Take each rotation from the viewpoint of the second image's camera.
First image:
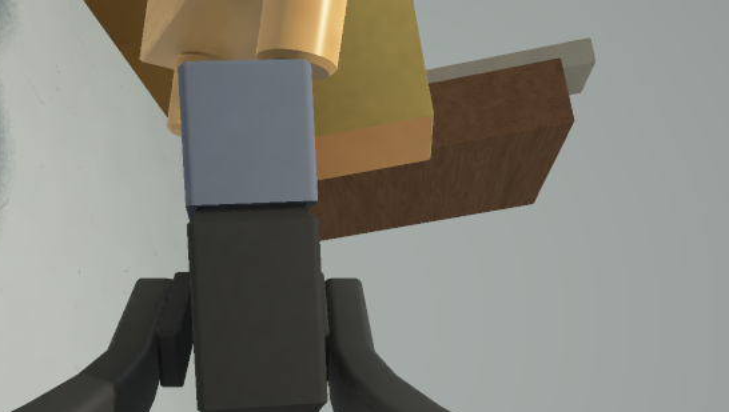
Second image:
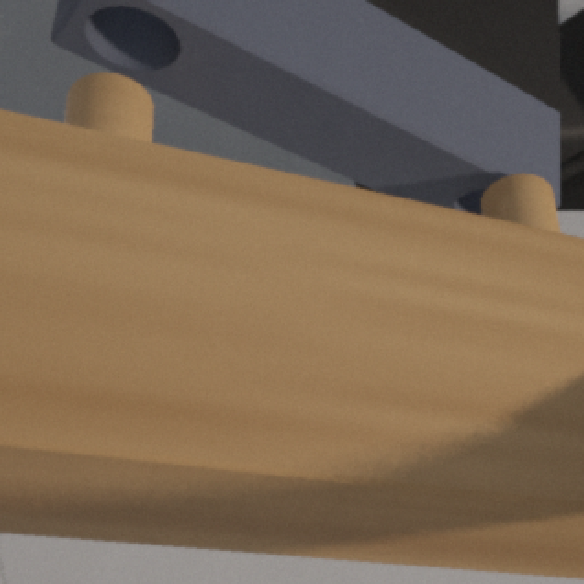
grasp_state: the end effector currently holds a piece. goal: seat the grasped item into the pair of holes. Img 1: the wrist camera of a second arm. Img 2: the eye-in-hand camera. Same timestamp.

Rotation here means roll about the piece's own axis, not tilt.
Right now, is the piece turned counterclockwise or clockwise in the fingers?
clockwise
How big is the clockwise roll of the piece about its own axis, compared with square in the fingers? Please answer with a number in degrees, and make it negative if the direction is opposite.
23
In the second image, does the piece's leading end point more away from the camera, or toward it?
away
